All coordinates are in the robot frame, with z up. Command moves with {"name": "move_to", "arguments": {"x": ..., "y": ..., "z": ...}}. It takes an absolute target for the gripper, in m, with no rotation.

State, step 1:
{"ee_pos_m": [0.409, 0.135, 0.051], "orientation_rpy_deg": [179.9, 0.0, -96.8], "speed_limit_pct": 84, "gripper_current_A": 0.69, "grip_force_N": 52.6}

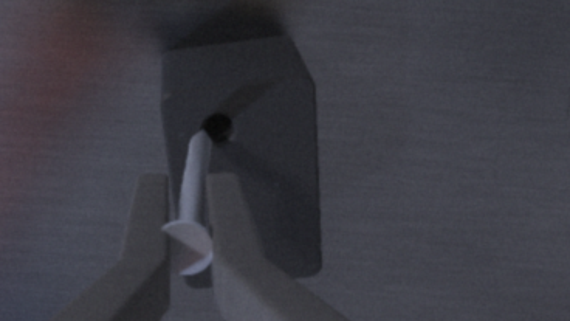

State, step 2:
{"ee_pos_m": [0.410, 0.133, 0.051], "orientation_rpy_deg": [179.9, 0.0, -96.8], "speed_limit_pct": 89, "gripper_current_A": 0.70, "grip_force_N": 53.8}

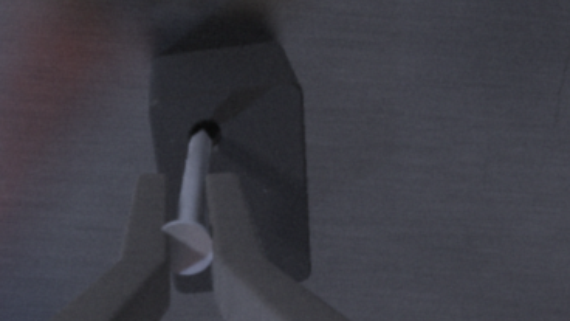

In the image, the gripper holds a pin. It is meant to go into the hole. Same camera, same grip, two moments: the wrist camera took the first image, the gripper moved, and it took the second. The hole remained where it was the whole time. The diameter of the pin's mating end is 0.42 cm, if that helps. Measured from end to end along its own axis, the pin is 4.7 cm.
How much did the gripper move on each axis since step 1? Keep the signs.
[0.001, -0.002, 0.000]
